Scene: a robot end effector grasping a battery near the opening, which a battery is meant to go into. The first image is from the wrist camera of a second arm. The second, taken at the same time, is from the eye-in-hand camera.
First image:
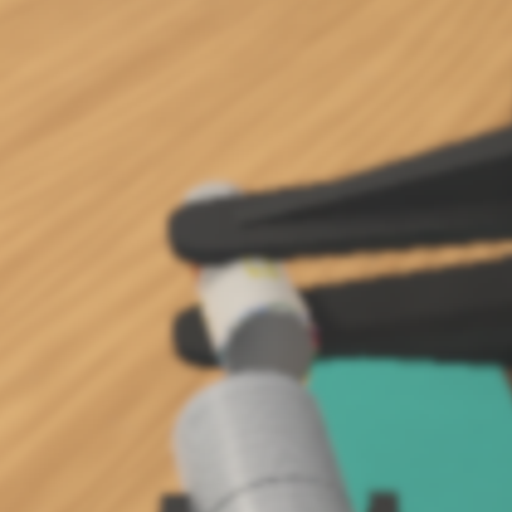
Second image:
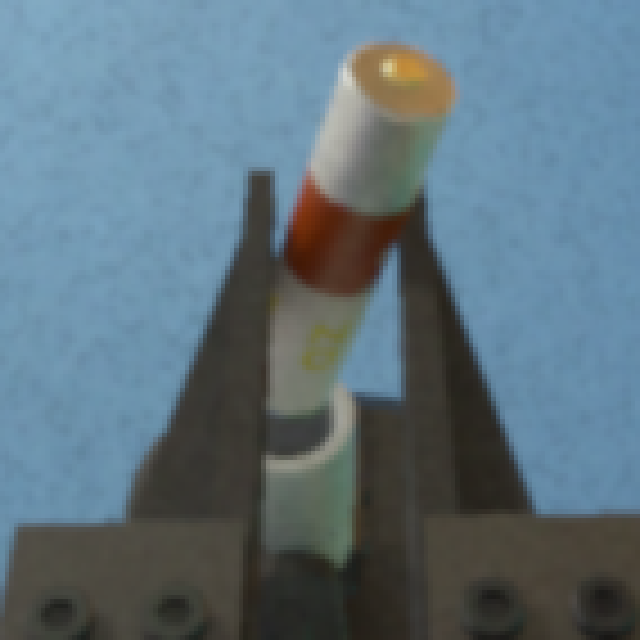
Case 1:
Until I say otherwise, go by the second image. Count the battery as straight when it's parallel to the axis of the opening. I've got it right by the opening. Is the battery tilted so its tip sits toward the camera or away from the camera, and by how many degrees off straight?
Tip away from the camera, 2°
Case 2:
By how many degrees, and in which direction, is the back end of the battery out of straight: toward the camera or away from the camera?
2°, toward the camera
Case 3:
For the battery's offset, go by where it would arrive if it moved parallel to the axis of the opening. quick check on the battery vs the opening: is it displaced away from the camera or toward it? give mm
toward the camera, 4.5 mm
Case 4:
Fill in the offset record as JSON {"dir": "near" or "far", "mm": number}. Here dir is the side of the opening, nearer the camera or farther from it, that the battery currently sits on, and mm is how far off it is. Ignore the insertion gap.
{"dir": "near", "mm": 4.5}
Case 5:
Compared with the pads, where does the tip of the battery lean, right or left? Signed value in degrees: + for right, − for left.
-15
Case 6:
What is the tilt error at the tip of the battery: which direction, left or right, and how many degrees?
Left, 15°
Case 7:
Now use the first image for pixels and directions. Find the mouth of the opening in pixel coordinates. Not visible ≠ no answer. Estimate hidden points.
[248, 431]
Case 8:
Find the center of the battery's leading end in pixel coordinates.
[270, 352]
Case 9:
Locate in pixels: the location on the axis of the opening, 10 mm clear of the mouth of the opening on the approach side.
[231, 369]
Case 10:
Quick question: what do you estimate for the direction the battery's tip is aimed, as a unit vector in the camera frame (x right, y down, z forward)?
[0.25, 0.34, -0.91]
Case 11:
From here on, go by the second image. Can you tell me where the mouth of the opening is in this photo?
[287, 414]
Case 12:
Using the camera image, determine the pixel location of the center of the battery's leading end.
[285, 378]
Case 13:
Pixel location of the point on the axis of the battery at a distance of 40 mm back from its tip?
[389, 110]
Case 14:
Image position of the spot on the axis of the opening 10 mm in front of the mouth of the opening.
[285, 357]
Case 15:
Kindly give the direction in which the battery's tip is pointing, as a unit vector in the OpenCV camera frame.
[-0.29, 0.76, 0.58]
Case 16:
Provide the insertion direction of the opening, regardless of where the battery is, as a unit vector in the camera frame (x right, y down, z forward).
[-0.04, 0.80, 0.60]
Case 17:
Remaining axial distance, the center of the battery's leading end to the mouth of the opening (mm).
12.1 mm
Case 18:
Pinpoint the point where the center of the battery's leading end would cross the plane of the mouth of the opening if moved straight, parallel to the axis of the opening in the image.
[287, 447]
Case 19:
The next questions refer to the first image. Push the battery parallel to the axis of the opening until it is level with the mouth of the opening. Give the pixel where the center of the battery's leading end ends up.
[292, 426]
